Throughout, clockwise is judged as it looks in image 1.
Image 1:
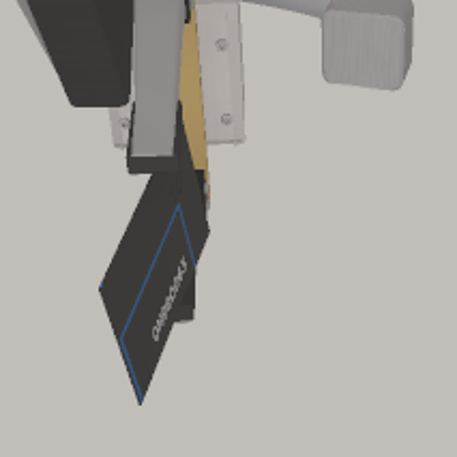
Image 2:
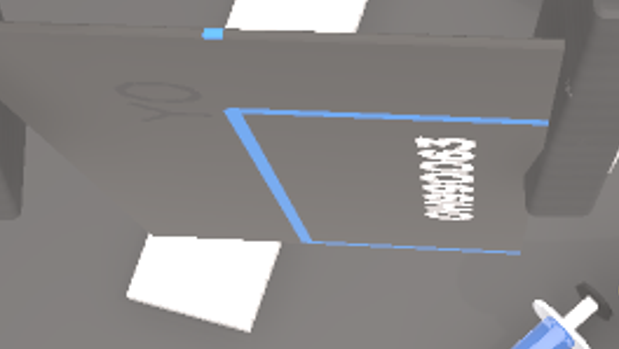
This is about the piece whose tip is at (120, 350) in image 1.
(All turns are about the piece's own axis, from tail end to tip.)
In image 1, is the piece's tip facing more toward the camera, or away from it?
Toward
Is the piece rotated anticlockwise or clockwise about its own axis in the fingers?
Anticlockwise
